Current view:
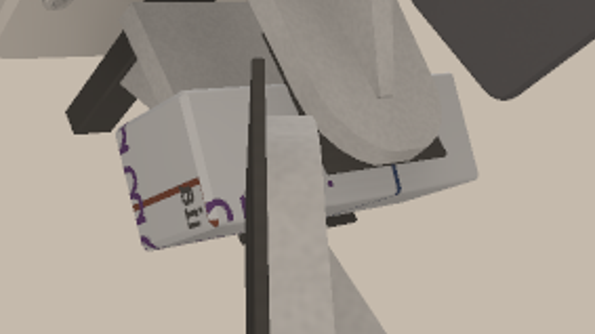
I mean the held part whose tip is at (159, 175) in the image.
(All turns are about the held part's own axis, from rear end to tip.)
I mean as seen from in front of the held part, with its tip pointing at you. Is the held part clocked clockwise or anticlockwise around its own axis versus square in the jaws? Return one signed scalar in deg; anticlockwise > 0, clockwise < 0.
-15
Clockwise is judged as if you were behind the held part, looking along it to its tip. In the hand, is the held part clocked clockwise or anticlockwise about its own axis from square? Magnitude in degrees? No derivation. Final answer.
anticlockwise, 15 degrees
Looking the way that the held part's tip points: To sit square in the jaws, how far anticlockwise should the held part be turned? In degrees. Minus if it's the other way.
-15
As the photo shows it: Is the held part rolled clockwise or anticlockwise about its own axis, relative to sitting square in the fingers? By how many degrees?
clockwise, 15 degrees
